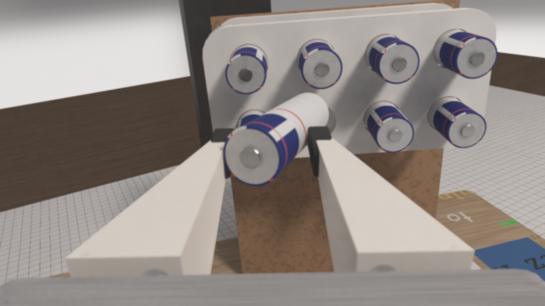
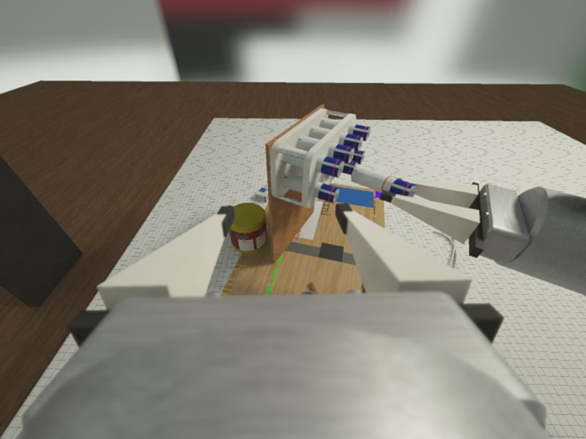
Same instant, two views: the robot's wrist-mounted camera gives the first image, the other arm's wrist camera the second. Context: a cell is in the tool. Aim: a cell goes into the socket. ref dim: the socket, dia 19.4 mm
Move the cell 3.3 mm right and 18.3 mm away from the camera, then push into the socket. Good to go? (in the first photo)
No. Swing the cell's rear end 16° right and 12° away from the camera, pivoting on its leading end. Then make that move, and push it straight in.
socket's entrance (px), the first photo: (318, 122)
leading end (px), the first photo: (308, 113)
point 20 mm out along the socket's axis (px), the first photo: (322, 136)
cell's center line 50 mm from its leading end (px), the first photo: (269, 143)
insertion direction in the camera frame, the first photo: [0.00, -0.40, 0.92]
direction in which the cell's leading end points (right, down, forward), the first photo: [0.33, -0.28, 0.90]
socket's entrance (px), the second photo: (327, 175)
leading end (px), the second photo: (355, 174)
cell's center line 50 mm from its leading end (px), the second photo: (397, 188)
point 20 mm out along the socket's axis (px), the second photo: (342, 180)
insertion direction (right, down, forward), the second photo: [-0.87, -0.33, 0.37]
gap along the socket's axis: 35.1 mm
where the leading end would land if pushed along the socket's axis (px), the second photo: (326, 166)
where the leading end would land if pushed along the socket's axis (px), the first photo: (302, 92)
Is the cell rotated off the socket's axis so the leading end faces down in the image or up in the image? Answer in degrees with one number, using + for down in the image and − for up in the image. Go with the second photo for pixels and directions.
-3
